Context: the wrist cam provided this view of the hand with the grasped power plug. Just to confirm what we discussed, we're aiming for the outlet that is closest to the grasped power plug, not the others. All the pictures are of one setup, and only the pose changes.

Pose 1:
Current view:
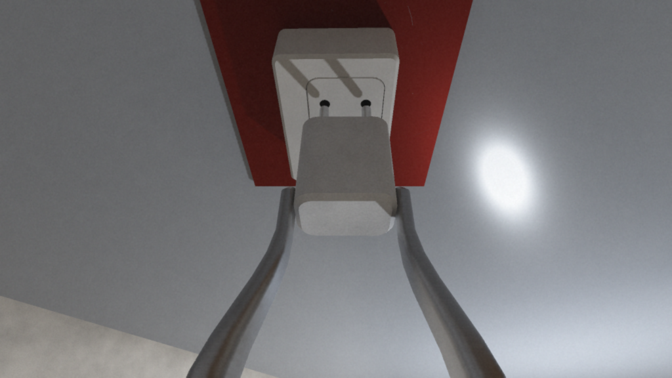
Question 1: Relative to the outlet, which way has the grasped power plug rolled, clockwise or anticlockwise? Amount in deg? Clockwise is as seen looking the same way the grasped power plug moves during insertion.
0°

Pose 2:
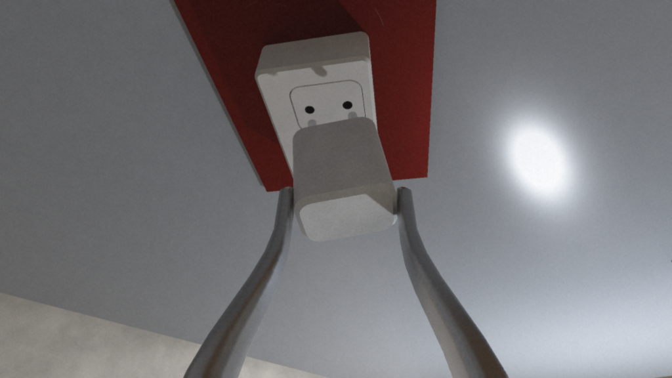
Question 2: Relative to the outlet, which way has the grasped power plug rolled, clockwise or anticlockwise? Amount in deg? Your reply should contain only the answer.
0°

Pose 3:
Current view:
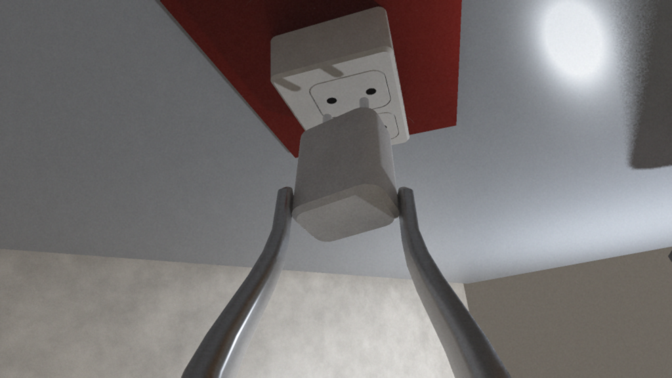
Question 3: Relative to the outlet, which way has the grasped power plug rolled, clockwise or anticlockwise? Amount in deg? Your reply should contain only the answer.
anticlockwise, 13°

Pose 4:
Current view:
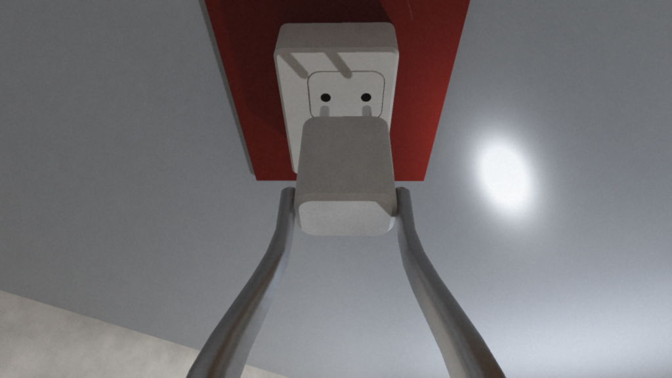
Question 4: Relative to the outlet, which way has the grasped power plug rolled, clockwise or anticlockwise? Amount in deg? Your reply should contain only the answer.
0°

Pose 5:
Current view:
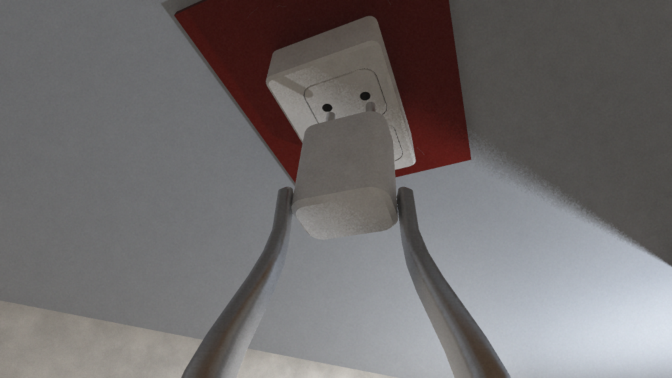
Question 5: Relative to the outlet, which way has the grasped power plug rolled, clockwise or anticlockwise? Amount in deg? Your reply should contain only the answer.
clockwise, 1°

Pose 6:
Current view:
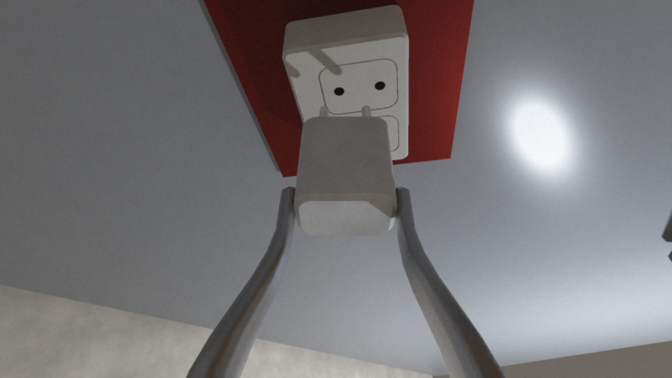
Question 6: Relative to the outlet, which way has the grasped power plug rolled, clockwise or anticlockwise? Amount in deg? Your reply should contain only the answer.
clockwise, 8°

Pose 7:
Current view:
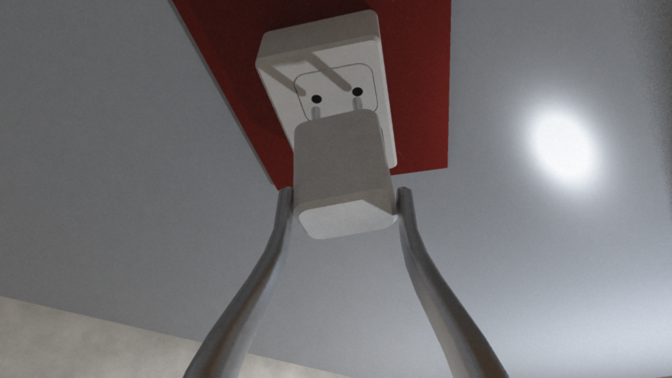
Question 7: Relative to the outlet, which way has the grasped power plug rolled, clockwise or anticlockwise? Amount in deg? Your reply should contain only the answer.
anticlockwise, 1°

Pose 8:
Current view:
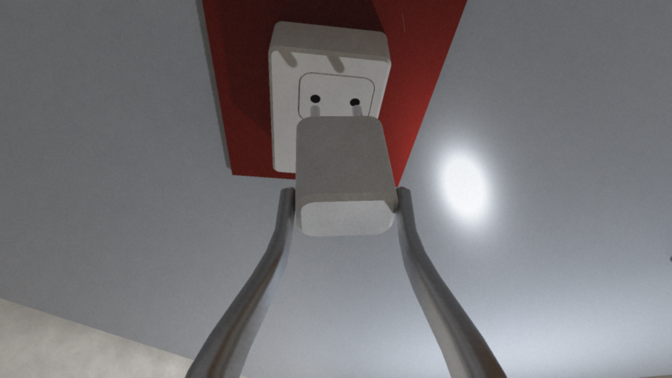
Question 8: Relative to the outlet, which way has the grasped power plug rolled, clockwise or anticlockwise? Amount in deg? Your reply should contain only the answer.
anticlockwise, 4°
